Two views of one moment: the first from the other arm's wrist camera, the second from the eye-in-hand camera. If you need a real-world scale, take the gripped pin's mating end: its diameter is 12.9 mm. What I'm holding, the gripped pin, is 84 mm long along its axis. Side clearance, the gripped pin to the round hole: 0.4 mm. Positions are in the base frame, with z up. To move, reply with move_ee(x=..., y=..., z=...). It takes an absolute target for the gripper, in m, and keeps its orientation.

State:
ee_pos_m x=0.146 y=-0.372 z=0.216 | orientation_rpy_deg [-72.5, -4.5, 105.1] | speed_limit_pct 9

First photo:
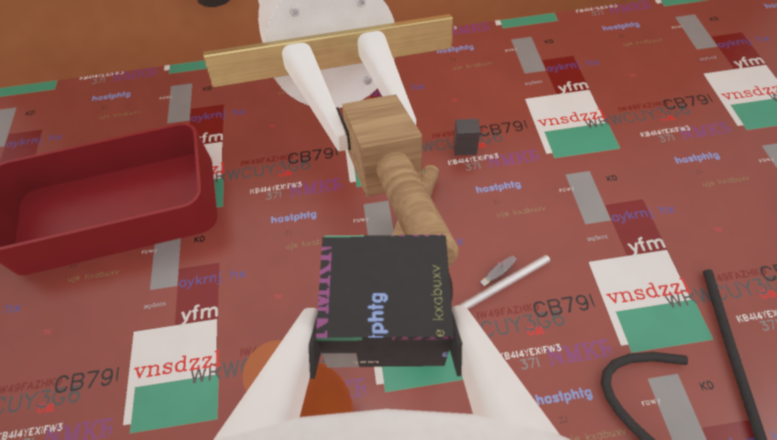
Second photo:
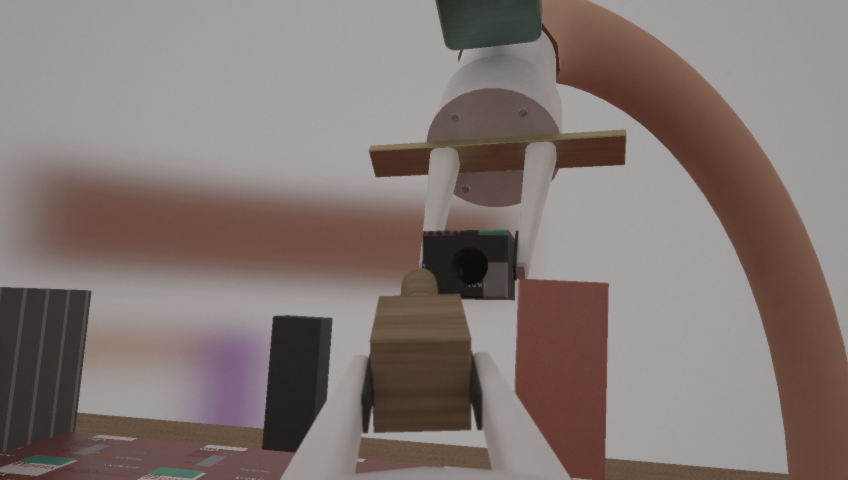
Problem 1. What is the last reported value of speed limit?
9%
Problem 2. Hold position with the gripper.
move_ee(x=0.146, y=-0.372, z=0.216)
